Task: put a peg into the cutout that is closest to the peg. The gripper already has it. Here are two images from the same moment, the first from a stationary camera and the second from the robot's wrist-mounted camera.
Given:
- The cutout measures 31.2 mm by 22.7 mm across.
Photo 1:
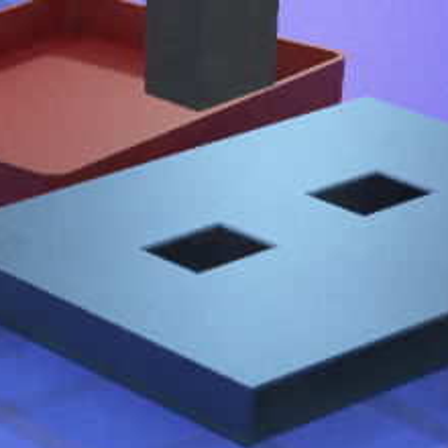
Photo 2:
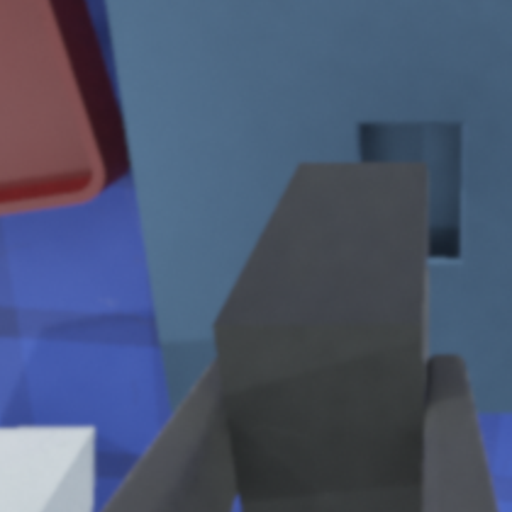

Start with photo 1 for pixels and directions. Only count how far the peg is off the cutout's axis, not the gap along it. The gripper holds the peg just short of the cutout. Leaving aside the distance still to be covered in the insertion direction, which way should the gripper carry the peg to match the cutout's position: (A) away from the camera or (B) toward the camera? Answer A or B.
B

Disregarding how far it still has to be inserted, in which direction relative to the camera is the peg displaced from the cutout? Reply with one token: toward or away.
away

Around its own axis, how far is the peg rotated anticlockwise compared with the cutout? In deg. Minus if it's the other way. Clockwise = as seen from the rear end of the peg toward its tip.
1

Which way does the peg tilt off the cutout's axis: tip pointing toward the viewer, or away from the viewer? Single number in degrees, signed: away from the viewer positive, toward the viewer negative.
2
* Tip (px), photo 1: (209, 89)
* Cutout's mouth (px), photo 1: (209, 247)
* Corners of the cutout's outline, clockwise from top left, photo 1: (142, 248), (219, 222), (275, 245), (197, 272)
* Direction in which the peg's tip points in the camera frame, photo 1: [0.06, 0.84, 0.54]
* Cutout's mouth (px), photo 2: (411, 195)
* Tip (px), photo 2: (367, 246)
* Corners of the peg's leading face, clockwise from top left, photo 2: (299, 163), (427, 162), (429, 321), (313, 322)
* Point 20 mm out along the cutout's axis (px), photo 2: (409, 220)
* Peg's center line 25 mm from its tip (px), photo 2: (355, 305)
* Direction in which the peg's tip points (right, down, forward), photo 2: [-0.02, -0.48, 0.88]
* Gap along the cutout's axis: 44.9 mm
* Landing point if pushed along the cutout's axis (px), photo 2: (381, 183)
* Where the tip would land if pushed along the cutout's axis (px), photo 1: (199, 238)
